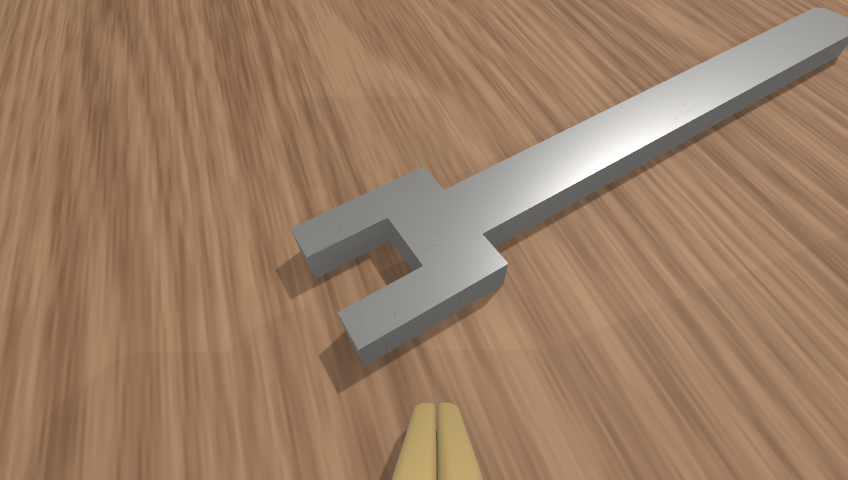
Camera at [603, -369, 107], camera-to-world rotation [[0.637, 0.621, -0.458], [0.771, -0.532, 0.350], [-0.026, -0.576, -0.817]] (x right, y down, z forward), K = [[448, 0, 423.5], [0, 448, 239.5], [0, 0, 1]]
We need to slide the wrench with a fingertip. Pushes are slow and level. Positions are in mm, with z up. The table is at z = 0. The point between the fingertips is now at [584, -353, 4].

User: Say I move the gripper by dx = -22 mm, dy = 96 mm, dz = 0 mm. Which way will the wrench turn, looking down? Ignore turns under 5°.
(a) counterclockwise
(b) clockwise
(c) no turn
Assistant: c

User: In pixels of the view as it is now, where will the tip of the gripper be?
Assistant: [622, 158]

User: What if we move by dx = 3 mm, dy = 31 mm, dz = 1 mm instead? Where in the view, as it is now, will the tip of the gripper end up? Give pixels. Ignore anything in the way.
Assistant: [543, 338]

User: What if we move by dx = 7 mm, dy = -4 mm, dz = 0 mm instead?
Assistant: [443, 452]
